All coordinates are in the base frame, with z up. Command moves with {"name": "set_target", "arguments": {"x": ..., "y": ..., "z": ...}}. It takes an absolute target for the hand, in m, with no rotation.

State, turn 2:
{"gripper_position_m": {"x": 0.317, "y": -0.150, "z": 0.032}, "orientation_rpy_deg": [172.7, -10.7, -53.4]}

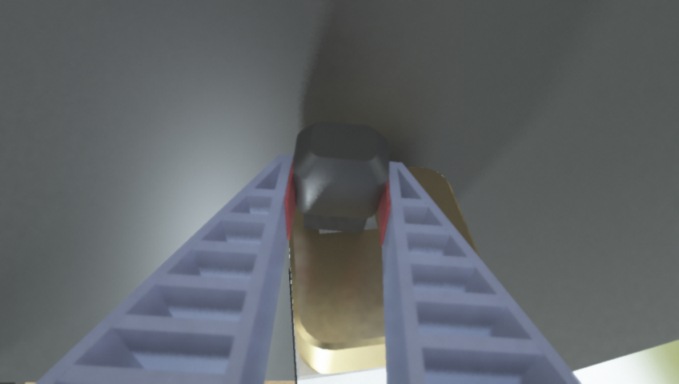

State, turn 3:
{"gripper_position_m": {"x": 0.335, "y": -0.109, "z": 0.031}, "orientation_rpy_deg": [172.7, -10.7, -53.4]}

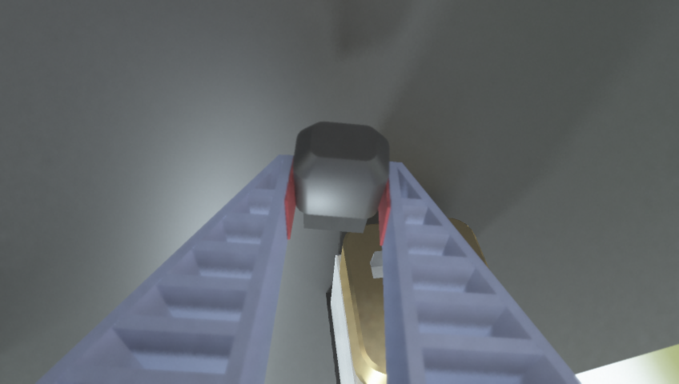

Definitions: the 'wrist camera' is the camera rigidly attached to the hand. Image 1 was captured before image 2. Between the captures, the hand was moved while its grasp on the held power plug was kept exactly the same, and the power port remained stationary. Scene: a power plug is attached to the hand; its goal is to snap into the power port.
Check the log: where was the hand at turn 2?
{"x": 0.317, "y": -0.150, "z": 0.032}
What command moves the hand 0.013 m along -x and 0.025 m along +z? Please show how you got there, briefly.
Now at {"x": 0.335, "y": -0.109, "z": 0.031}
Move by {"x": -0.013, "y": 0.000, "z": 0.025}
x: 0.335 - 0.013 = 0.322
y: -0.109 + 0.000 = -0.109
z: 0.031 + 0.025 = 0.056
Answer: {"name": "set_target", "arguments": {"x": 0.322, "y": -0.109, "z": 0.056}}
